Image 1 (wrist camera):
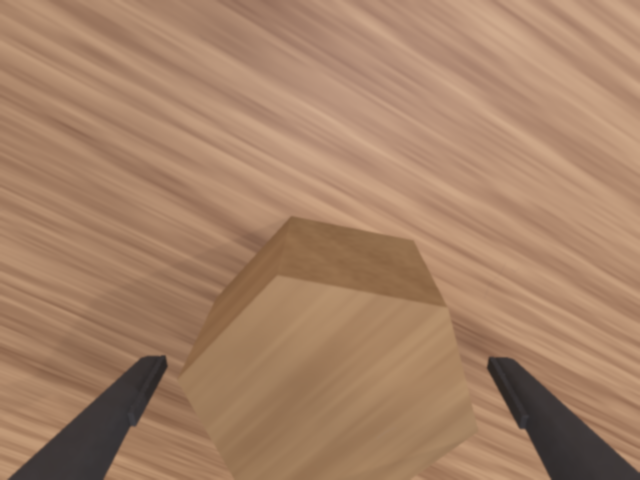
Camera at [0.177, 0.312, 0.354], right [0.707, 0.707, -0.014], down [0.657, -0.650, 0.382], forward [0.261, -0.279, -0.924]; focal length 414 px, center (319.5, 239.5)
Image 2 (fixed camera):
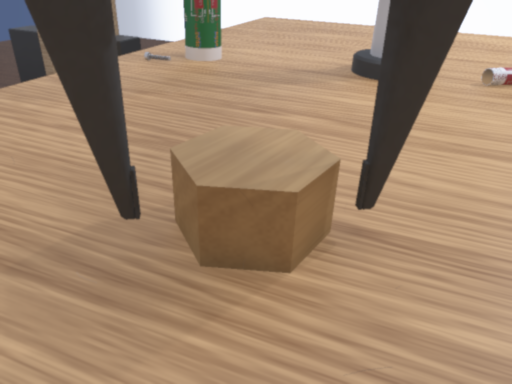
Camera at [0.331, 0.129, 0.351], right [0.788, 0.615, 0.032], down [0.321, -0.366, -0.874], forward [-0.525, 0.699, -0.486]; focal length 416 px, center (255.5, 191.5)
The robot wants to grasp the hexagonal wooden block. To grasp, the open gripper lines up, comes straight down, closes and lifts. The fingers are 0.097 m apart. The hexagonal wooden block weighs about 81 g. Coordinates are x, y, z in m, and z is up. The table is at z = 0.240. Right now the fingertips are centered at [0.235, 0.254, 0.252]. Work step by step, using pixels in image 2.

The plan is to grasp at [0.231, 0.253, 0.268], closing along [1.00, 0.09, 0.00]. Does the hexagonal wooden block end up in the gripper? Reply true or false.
Open fingertips: [161, 152] and [350, 215]
Their height above the table: 0.028 m
Way in: clear.
The fingers overlap it by 0.010 m from their tips.
Width at the pads: 0.063 m
Once gripped, the pads press on it head-on.
Weight: about 81 g
Center of mass: [253, 191], 0.007 m horizontally from the middle of where it's gripped
The pads can hold that.
Answer: true
